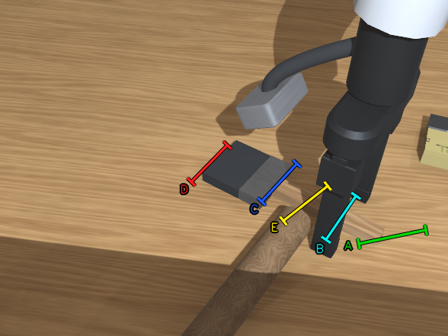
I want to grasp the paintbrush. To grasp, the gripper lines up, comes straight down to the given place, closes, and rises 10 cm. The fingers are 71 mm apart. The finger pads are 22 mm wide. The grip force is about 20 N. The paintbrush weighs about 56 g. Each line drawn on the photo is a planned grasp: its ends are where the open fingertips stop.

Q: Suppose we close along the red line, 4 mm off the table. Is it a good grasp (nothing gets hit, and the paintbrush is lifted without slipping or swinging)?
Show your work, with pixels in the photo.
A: Open fingertips: [191, 181] and [227, 145]
Way in: a finger hits the paintbrush at [236, 140].
Answer: No.
